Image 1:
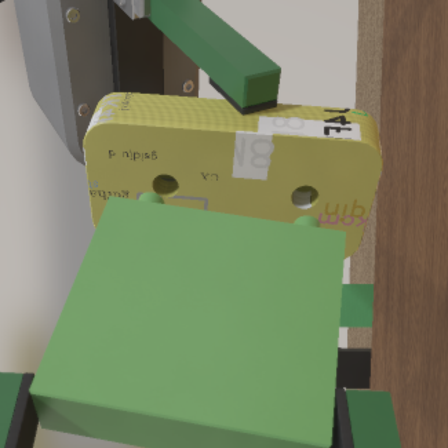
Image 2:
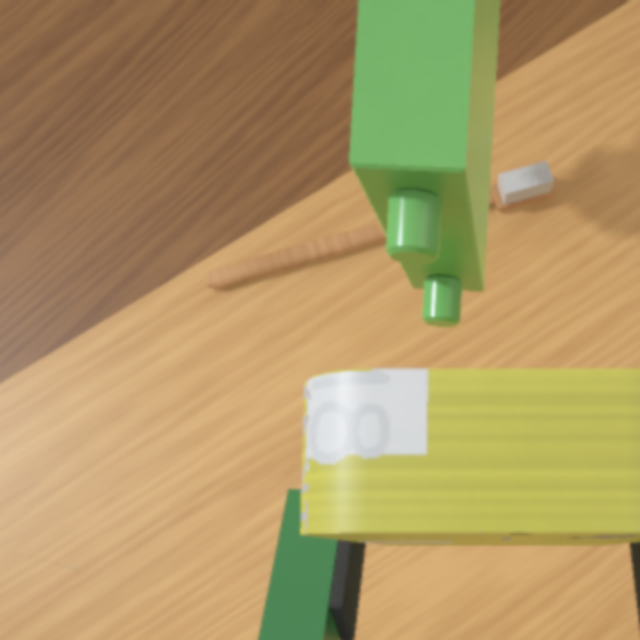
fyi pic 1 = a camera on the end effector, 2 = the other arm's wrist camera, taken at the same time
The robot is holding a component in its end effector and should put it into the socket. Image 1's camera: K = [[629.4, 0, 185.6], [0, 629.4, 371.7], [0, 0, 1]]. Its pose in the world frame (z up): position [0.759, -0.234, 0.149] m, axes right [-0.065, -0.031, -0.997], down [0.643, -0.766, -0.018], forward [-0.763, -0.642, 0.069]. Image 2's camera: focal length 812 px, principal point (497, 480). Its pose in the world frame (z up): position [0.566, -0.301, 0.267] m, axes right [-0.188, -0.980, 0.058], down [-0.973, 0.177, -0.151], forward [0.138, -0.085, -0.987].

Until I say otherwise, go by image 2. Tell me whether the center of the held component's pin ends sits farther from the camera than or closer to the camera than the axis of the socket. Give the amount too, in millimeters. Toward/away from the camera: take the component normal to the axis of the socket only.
0 mm

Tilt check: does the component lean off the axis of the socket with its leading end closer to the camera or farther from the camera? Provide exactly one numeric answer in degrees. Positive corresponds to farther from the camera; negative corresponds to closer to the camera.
4.8

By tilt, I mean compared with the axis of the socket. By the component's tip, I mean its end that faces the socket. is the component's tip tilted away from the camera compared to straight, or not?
yes

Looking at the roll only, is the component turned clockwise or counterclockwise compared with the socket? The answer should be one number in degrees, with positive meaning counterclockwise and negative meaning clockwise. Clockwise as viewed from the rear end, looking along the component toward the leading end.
-1.1

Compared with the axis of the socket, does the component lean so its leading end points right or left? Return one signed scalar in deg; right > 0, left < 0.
-2.9

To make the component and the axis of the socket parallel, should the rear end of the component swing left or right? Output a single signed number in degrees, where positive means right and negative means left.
-2.9
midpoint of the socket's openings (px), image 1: (234, 191)
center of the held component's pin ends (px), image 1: (228, 212)
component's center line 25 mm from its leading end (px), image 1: (212, 283)
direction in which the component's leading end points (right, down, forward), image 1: [0.19, -0.79, 0.58]
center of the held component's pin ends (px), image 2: (428, 296)
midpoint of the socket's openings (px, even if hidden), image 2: (482, 434)
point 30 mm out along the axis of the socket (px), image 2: (483, 240)
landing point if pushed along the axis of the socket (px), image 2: (427, 433)
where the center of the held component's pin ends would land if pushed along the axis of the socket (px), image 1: (234, 166)

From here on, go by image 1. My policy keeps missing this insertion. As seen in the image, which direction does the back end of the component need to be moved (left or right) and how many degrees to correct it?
Right, 4.5 degrees

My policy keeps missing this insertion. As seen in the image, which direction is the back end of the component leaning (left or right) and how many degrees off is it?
Left, 4.5 degrees

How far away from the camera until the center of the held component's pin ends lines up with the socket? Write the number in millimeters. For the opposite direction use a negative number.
8

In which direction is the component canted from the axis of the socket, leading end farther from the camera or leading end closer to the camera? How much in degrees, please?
3.3° closer

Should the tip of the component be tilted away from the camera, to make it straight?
Yes
